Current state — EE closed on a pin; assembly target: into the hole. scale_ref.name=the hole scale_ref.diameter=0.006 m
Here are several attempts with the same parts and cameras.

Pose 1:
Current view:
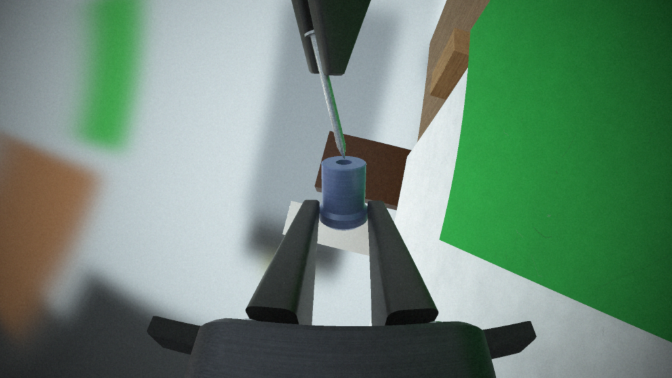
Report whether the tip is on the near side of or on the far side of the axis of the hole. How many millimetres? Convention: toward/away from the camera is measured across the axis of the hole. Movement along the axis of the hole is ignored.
Far side, 0.4 mm

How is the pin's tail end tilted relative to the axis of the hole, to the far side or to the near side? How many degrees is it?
Far side, 9 degrees

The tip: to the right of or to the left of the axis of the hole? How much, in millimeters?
Right, 0.2 mm

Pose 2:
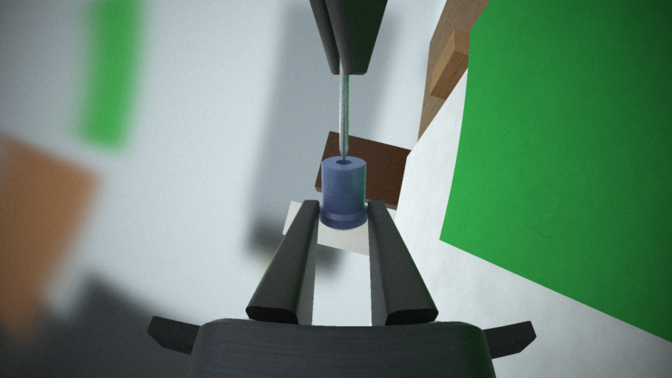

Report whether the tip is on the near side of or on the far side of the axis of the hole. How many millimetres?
0.0 mm

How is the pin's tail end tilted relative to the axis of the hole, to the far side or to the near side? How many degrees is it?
0 degrees

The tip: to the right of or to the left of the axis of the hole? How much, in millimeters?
0.0 mm

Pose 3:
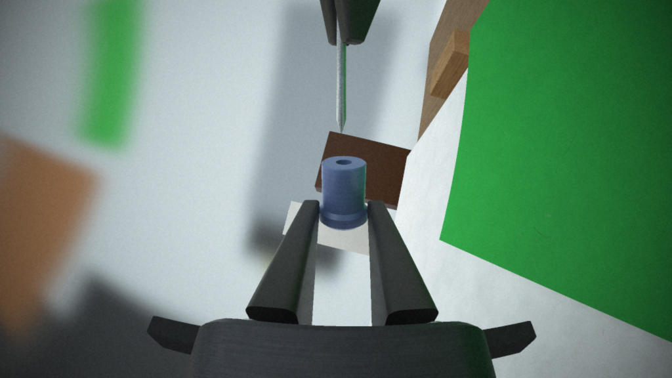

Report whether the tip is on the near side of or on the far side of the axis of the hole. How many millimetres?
Near side, 0.2 mm

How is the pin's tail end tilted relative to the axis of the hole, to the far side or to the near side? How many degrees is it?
0 degrees

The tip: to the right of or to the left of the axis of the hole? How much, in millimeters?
Left, 0.9 mm

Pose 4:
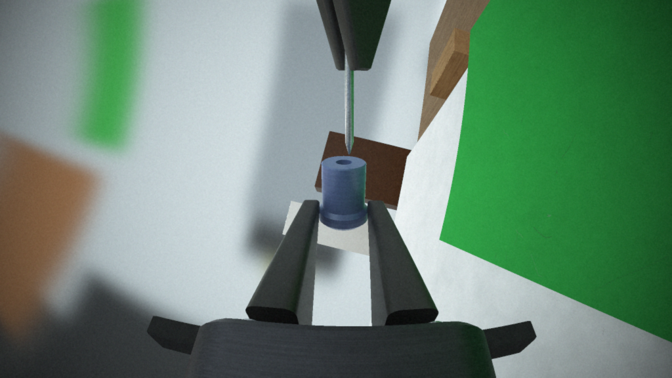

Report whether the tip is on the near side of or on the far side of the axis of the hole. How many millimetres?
Far side, 4.2 mm

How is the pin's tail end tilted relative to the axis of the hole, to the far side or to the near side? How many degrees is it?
Far side, 1 degree

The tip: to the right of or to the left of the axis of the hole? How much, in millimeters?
Right, 2.0 mm

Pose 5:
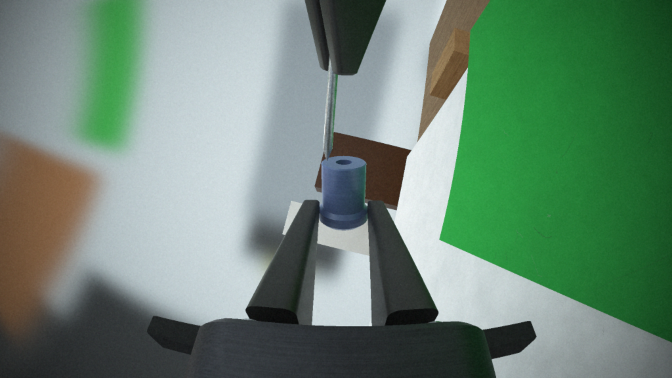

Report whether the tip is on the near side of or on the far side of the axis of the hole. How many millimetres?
Near side, 2.5 mm

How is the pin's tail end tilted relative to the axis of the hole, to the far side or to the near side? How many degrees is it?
Near side, 8 degrees

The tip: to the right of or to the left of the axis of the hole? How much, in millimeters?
Left, 6.1 mm

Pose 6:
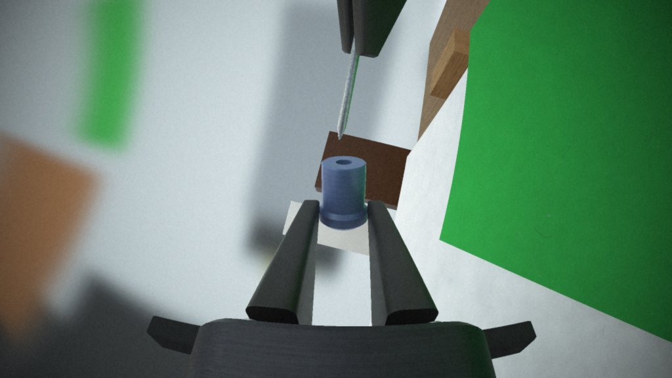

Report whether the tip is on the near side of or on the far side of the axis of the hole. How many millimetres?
Far side, 2.6 mm

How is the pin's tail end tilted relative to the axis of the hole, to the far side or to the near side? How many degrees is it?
Near side, 4 degrees

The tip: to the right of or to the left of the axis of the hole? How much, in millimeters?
Left, 1.7 mm

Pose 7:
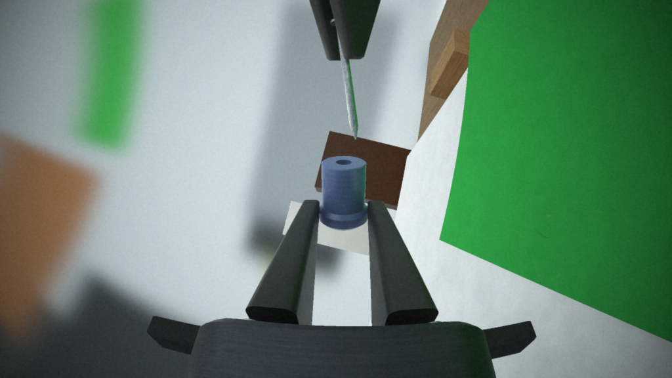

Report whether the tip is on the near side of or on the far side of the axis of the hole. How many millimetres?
Far side, 4.2 mm

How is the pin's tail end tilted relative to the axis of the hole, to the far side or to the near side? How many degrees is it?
Far side, 15 degrees

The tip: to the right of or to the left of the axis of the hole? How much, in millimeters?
Right, 4.2 mm

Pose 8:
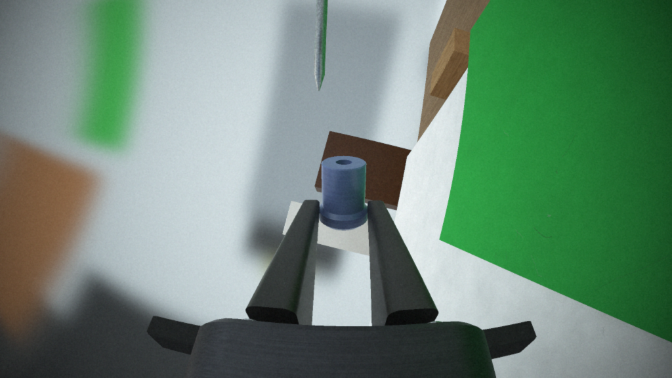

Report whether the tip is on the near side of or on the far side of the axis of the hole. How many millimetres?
Near side, 15.7 mm

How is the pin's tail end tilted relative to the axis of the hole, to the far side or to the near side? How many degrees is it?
Far side, 1 degree

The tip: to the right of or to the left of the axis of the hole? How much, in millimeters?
Left, 7.9 mm
